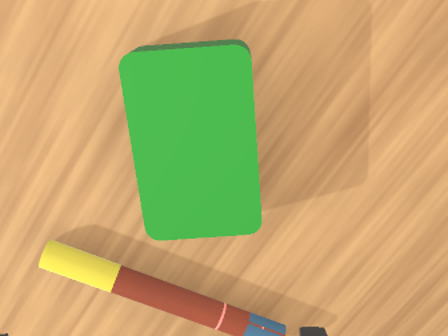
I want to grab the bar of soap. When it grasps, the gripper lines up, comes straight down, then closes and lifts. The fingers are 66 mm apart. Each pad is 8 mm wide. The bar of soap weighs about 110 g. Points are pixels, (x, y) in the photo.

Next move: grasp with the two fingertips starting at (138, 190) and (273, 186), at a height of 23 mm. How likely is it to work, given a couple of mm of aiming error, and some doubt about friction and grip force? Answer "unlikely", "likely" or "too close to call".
too close to call
